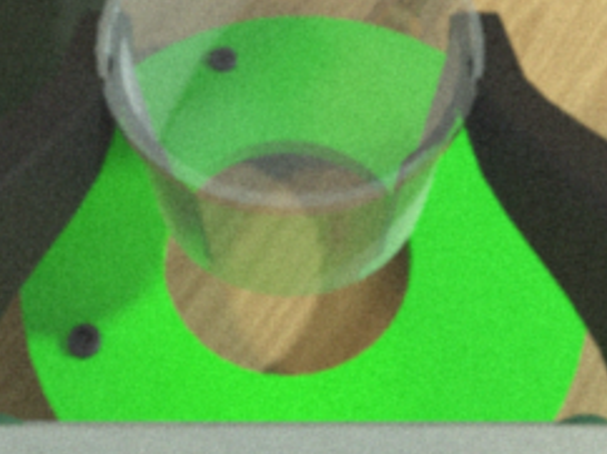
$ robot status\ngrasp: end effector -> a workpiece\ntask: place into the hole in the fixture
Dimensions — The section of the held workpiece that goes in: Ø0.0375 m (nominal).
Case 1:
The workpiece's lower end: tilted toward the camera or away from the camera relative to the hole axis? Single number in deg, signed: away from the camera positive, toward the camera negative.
-0.1
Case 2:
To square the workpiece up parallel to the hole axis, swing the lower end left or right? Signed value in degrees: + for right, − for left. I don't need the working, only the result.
-1.2
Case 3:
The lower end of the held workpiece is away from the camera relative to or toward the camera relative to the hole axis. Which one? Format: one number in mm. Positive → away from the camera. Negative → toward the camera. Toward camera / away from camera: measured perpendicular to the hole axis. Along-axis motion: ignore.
-1.3
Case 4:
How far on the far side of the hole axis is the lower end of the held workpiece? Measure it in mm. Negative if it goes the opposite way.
-1.3
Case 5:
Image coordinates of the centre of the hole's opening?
[287, 248]
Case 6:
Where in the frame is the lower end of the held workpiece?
[290, 164]
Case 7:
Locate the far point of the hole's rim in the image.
[292, 140]
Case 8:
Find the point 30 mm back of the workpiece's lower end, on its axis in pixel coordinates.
[290, 32]
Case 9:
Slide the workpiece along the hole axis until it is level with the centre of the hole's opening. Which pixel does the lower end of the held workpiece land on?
[286, 256]
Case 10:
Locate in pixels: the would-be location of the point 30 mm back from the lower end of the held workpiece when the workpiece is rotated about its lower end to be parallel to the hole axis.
[295, 32]
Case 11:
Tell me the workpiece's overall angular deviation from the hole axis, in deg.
1.2°
